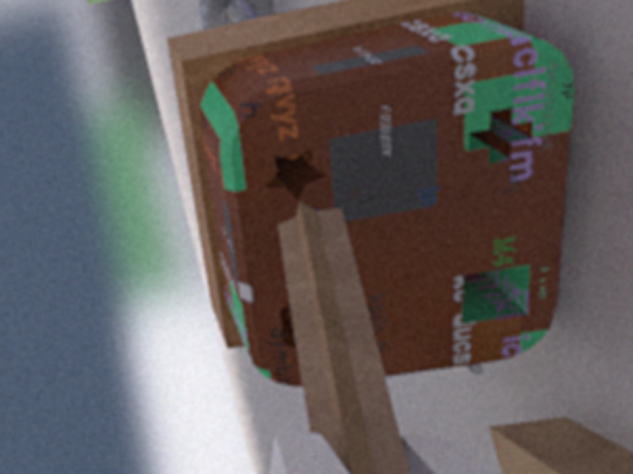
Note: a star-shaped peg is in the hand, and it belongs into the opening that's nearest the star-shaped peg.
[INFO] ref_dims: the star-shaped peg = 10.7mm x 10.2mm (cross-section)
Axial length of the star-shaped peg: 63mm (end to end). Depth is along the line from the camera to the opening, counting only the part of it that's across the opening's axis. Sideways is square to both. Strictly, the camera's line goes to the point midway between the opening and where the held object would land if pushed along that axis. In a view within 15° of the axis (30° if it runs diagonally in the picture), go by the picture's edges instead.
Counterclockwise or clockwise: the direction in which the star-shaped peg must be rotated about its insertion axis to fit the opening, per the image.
counterclockwise
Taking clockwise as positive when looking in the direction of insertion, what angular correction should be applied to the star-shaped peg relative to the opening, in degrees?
-15°
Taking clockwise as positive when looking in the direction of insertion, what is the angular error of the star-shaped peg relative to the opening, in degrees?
15°
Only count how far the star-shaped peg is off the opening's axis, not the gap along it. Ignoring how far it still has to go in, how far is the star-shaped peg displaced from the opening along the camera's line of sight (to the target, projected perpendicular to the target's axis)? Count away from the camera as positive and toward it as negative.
+3 mm
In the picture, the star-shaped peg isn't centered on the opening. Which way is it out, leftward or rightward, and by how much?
Leftward, 2 mm
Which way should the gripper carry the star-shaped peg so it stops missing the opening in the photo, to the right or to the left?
It should carry it to the right.
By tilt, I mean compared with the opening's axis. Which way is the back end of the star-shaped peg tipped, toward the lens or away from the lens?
Away from the lens
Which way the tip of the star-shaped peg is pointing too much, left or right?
It points too much to the right.
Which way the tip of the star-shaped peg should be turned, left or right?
It should be turned to the left.
